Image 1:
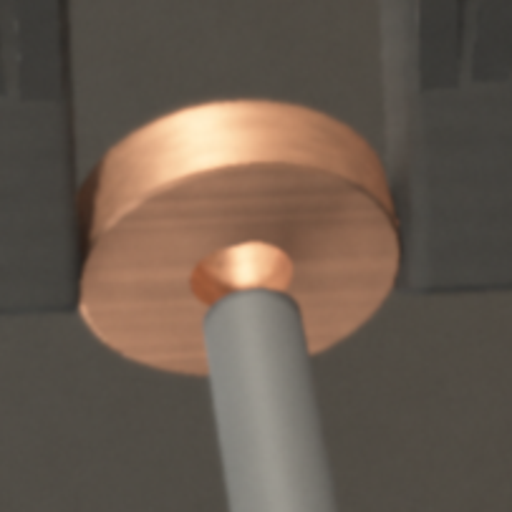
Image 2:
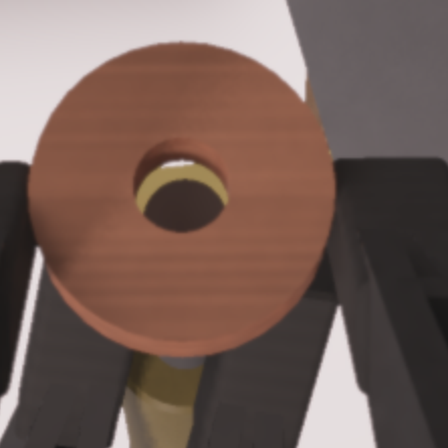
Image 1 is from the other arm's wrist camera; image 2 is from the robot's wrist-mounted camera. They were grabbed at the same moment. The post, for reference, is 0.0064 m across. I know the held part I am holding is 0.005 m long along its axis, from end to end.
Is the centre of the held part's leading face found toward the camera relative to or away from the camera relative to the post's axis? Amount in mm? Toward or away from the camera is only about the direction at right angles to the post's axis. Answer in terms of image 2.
0.0 mm

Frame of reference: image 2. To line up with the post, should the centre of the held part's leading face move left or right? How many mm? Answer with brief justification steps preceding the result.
Leading end at (182,207), post at (185,220)
Gap along the axis ≈ 3.5 mm
Pushed straight on, it lands at (182,220)
Its miss has a component of 2.8 px left
Scale that way ≈ 13.47 px/mm
Offset = 2.8 / 13.47 = 0.2 mm
=> 0.2 mm right

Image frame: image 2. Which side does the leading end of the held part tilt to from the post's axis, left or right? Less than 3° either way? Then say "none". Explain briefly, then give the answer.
Leading end at (182,207)
10 mm back along its center line: (181,164)
If it were straight, that would be at (181,164)
The difference has a component of 0.8 px left
At about 14.94 px/mm, that's 0.8 / 14.94 = 0.1 mm
Its back end leans asin(0.1 / 10) = 1° that way, so its leading end points right
=> none

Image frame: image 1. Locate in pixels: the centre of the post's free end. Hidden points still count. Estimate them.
(252,319)

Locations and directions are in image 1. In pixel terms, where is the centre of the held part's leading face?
(241,277)

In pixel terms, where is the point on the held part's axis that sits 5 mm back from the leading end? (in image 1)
(231,219)

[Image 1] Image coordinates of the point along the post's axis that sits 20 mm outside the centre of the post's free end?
(213,96)

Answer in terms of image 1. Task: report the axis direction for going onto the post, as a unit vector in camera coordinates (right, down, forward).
[0.15, 0.75, -0.65]

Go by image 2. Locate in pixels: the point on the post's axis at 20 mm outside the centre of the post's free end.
(184,133)

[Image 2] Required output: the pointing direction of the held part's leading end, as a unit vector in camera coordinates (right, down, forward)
[0.01, 0.46, 0.89]

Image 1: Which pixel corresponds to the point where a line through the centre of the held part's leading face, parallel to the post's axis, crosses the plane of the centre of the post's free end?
(248,319)

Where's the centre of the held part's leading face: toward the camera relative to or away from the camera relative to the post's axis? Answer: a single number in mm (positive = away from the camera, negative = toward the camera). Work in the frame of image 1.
0.0
